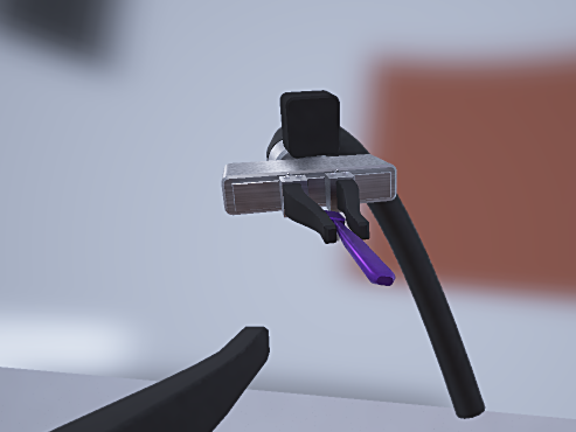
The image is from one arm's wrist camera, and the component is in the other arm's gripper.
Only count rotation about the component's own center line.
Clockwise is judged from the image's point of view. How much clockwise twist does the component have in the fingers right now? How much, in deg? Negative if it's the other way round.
14
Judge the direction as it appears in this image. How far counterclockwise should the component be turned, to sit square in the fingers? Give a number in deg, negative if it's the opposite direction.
14
